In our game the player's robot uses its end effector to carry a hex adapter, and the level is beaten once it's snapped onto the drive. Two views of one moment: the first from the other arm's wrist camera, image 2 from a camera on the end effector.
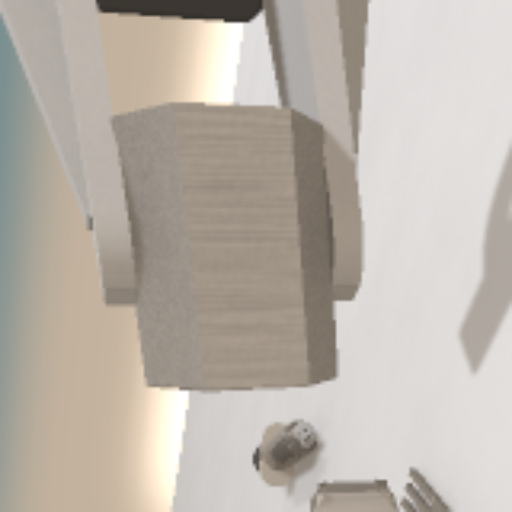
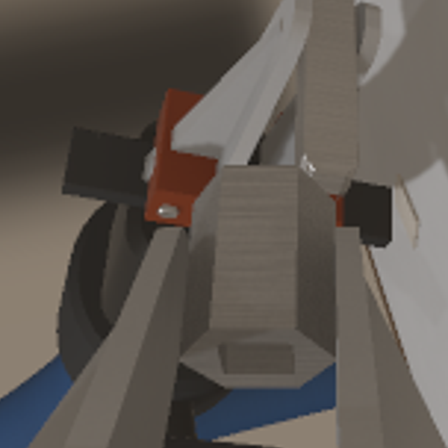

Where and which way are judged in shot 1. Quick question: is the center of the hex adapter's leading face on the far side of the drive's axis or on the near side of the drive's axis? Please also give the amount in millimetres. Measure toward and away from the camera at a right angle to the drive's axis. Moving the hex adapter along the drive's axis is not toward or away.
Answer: 9 mm to the far side

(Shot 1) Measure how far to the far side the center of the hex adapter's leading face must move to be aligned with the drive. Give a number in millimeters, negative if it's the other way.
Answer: -9

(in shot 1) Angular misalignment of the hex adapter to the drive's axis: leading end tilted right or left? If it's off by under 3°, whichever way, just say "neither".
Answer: neither

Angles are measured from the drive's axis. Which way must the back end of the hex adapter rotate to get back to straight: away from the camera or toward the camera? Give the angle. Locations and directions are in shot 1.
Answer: Toward the camera, 2°

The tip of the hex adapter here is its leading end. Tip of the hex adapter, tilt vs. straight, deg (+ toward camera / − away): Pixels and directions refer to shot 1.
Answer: 2°

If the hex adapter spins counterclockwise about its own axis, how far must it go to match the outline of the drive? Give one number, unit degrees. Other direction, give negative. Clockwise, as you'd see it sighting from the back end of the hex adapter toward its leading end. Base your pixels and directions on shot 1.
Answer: -13
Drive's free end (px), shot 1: [353, 486]
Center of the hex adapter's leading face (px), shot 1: [245, 382]
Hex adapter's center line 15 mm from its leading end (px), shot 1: [231, 235]
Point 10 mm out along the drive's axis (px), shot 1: [348, 392]
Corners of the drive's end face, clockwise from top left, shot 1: [317, 480], [386, 478], [390, 493], [317, 496]
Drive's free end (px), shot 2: [325, 184]
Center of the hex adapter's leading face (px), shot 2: [264, 201]
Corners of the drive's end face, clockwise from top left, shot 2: [307, 168], [354, 174], [342, 199], [298, 193]
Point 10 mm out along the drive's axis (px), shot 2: [325, 235]
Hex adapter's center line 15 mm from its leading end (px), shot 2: [260, 289]
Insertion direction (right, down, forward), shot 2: [0.01, -0.84, 0.55]
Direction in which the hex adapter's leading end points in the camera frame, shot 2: [0.01, -0.82, 0.57]
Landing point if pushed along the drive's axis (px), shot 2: [267, 145]
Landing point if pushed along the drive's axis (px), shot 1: [254, 475]

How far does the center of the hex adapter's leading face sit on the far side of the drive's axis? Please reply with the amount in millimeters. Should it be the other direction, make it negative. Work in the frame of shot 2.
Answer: -10

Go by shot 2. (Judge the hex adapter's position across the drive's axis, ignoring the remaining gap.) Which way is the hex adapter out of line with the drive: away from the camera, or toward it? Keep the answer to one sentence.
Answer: It is out of line toward the camera.
